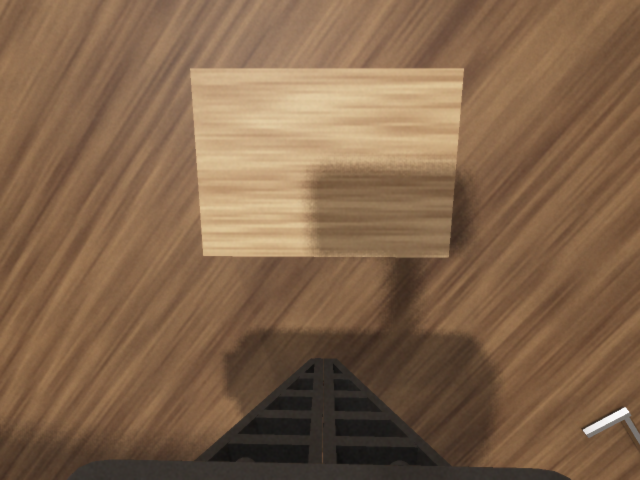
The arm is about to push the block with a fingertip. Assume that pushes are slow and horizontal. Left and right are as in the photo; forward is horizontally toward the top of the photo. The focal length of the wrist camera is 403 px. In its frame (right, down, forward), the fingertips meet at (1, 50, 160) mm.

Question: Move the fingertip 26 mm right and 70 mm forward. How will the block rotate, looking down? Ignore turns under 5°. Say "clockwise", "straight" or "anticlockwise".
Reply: anticlockwise
